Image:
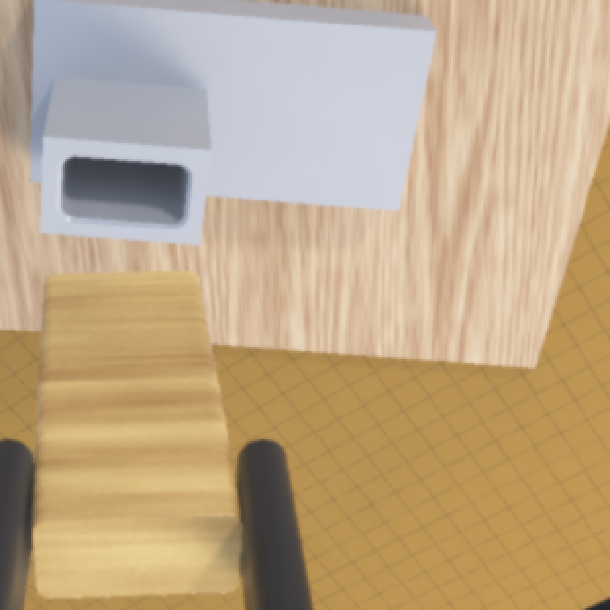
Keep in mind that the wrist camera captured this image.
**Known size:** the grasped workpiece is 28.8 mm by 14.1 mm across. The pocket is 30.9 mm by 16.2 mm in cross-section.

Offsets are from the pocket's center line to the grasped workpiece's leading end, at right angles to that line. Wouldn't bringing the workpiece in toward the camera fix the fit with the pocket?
No

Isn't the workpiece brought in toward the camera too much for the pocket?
Yes

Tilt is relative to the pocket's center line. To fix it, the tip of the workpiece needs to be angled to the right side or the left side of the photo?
It needs to be angled to the right side.

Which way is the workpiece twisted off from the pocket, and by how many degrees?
Counterclockwise, 5°

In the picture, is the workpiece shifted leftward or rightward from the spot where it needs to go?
It's shifted rightward.

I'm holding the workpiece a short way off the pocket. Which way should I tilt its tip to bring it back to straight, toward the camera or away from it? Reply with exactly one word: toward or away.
toward
